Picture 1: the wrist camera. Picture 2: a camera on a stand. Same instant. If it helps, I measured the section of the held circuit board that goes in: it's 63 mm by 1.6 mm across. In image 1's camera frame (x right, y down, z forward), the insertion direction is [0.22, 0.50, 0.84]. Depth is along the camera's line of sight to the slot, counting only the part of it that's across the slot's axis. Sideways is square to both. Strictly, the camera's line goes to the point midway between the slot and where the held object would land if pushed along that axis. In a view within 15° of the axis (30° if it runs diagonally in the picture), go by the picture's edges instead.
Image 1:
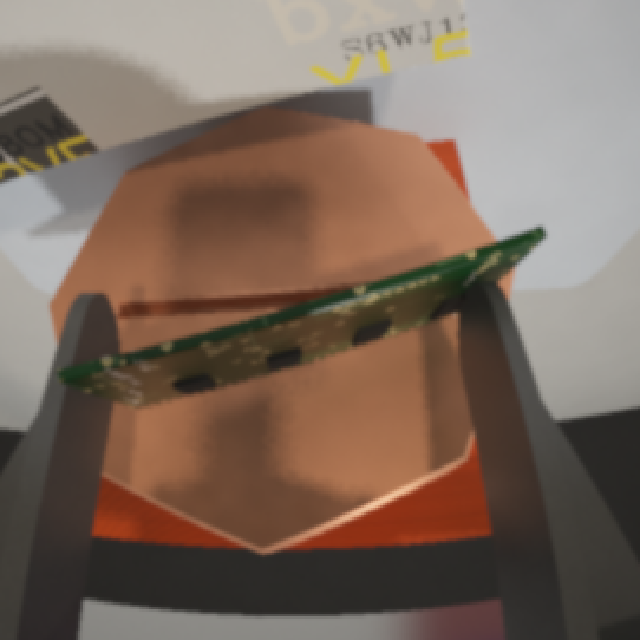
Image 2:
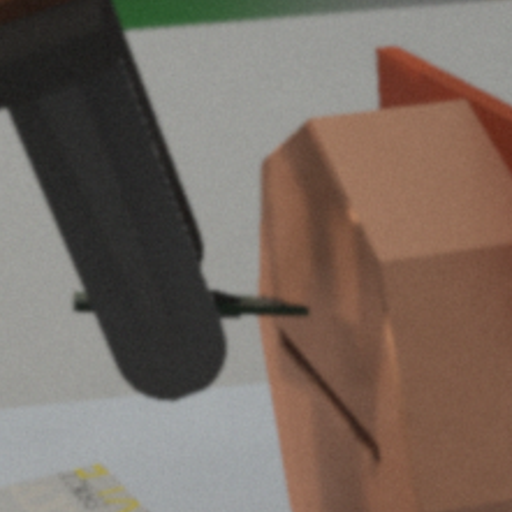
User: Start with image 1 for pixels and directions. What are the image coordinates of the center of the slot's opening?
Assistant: [266, 300]
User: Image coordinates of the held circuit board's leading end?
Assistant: [307, 360]
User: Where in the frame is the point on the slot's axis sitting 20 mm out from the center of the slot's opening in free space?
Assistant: [243, 253]
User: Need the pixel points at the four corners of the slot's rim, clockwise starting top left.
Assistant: [118, 302], [429, 277], [431, 293], [117, 316]
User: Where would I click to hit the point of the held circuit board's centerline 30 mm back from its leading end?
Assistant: [313, 320]
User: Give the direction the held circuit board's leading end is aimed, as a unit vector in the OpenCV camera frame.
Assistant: [0.07, 0.40, 0.92]
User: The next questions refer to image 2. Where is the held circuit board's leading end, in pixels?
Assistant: [286, 305]
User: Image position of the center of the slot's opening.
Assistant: [324, 390]
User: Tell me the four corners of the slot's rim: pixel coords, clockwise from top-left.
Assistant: [278, 327], [379, 448], [380, 467], [279, 343]
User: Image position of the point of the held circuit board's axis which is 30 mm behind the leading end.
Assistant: [114, 301]
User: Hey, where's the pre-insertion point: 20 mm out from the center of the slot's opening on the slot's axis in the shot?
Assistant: [213, 409]
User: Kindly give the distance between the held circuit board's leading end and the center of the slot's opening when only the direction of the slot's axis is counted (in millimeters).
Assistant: 3.7 mm
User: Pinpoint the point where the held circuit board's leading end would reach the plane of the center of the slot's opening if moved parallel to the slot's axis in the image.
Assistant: [306, 302]
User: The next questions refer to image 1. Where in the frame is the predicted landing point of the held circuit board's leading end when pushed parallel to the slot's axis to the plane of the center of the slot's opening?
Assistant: [309, 365]
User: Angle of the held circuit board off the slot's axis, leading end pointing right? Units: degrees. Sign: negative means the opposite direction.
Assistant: -5.0
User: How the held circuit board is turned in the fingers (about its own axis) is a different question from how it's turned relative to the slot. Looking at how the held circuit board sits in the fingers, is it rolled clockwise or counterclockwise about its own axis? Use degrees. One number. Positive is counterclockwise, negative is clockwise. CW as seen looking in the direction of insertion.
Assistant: 15.4
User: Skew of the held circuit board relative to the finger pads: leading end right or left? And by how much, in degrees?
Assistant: 0.0°
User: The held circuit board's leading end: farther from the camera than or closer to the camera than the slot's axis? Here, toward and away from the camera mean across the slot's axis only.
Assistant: closer
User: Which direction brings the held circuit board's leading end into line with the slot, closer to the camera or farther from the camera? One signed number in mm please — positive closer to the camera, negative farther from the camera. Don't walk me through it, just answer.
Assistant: -16.2
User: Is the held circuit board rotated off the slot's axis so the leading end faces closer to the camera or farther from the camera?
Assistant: farther
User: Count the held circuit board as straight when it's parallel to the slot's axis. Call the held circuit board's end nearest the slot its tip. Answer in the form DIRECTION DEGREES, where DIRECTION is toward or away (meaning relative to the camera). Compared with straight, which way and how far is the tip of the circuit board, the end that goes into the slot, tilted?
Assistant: away 10.1
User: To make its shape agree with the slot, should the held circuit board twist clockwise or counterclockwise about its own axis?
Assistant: clockwise
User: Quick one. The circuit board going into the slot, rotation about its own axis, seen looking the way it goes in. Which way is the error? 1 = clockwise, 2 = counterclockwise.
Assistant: 2
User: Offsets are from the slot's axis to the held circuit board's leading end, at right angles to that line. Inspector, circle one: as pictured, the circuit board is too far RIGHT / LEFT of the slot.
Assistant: Right
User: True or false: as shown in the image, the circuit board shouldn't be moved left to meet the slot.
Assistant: False
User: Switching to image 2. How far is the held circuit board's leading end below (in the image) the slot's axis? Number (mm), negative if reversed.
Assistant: -16.0
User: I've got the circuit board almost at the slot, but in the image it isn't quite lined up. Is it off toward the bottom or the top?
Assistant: top
